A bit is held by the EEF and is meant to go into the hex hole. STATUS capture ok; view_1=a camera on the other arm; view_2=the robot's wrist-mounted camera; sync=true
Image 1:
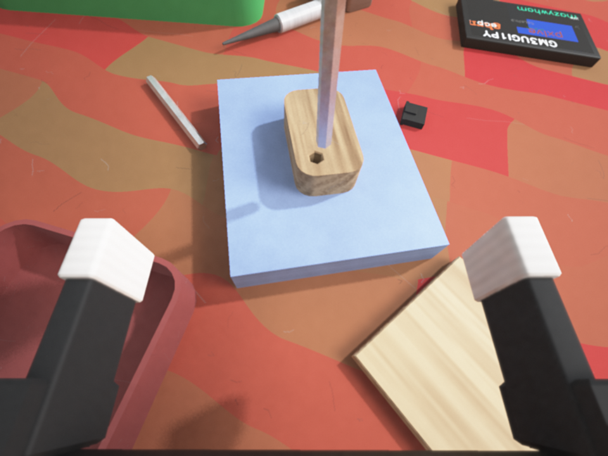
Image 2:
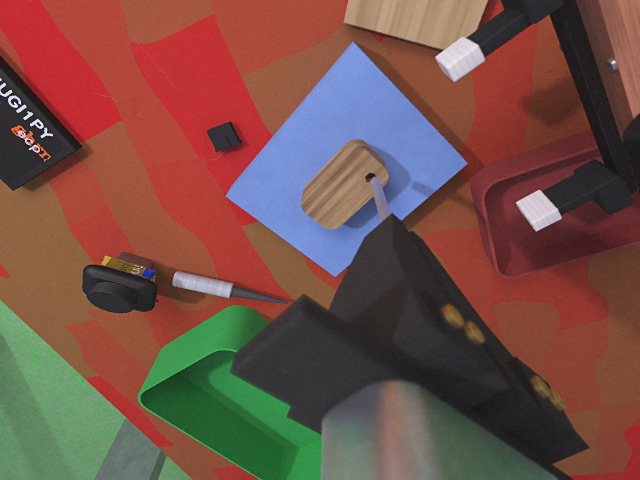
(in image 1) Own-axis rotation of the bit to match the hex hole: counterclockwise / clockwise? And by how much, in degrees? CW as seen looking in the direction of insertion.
4° clockwise
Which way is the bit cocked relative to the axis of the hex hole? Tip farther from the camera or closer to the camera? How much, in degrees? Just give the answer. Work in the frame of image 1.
1° farther
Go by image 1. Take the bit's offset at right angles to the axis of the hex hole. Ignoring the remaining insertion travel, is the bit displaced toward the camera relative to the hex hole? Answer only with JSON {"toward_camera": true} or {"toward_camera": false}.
{"toward_camera": true}
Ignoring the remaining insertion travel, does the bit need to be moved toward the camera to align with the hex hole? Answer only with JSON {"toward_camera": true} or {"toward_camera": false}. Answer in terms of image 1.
{"toward_camera": false}
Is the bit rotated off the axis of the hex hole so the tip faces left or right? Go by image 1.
right
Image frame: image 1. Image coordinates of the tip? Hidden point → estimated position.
(323, 143)
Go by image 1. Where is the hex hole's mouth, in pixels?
(316, 157)
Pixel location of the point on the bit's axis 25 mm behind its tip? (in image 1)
(326, 96)
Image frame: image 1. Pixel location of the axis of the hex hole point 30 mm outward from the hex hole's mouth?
(322, 107)
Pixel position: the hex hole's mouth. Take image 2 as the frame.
(371, 178)
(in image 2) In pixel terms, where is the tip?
(375, 181)
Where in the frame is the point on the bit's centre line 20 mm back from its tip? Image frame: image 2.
(379, 197)
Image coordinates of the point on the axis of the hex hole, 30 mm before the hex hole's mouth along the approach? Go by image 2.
(375, 198)
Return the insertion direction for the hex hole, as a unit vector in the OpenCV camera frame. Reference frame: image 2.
[0.01, -0.52, 0.85]
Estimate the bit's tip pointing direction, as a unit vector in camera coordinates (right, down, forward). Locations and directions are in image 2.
[-0.03, -0.57, 0.82]
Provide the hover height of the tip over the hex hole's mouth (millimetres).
13
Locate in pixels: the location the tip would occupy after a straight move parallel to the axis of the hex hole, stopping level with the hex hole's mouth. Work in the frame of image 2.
(373, 173)
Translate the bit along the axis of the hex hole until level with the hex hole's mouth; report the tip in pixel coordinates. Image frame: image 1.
(320, 162)
